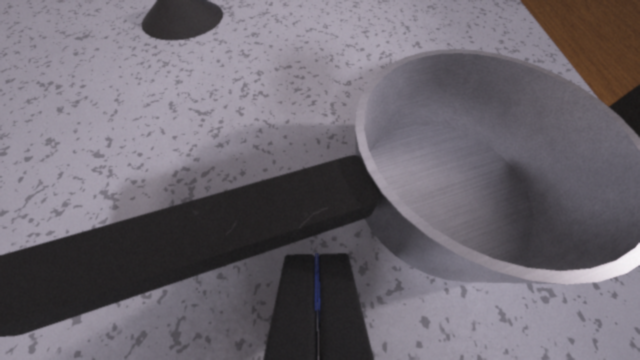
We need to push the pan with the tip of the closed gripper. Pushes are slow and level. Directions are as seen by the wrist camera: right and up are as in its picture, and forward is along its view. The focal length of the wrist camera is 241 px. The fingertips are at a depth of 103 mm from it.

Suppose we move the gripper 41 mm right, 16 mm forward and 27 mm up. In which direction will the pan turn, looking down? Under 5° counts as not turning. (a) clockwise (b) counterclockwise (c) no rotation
c

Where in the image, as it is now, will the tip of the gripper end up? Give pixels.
(399, 210)

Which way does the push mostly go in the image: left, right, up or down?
right

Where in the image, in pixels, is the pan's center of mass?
(439, 178)
